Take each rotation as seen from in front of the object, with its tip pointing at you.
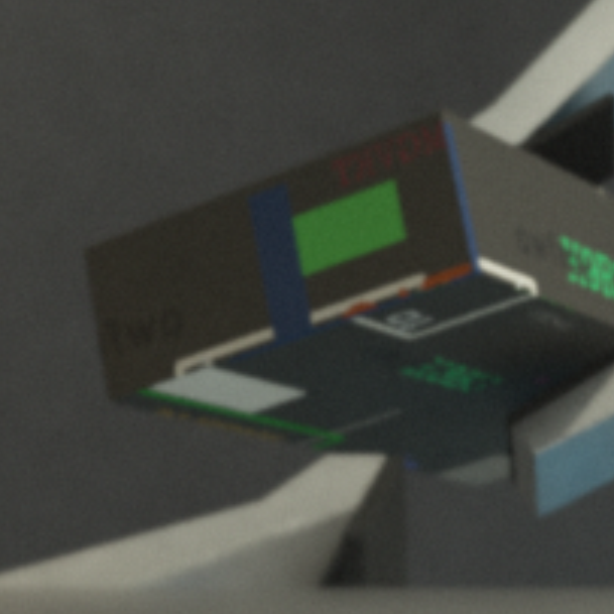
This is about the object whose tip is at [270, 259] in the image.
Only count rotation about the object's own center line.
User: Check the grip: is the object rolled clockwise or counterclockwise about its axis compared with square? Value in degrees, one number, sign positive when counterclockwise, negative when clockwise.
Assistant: -26
